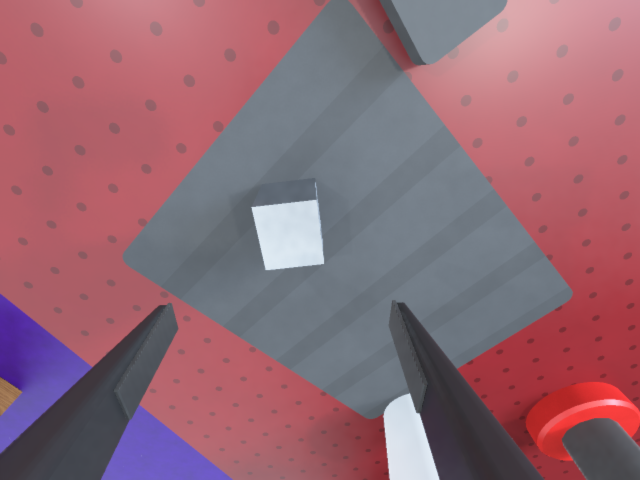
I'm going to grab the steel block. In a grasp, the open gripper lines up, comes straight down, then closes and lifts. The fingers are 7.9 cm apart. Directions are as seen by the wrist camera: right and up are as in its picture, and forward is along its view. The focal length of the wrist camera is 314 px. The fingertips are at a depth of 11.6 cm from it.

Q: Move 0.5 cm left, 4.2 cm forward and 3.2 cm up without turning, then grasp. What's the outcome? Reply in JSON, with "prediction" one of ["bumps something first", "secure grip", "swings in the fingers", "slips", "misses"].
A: {"prediction": "misses"}

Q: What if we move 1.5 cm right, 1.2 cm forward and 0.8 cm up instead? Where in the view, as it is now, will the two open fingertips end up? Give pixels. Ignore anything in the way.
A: [226, 288] and [420, 286]

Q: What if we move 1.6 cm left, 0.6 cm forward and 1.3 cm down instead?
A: [142, 344] and [347, 341]

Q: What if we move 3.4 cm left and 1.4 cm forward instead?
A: [107, 307] and [300, 305]

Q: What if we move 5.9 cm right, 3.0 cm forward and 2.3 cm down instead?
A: [332, 350] and [500, 348]

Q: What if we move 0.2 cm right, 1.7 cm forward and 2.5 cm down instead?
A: [198, 365] and [385, 362]

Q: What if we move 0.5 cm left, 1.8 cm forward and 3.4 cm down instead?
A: [184, 386] and [369, 382]
